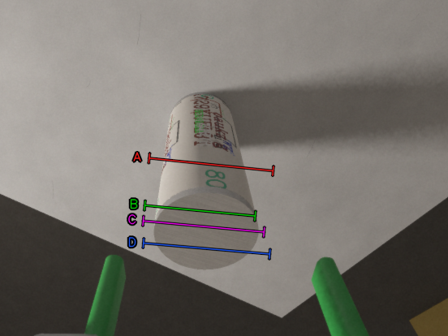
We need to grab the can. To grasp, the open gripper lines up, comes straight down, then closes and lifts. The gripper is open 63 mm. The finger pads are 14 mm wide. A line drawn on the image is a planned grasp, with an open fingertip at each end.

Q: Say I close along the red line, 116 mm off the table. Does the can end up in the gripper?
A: No
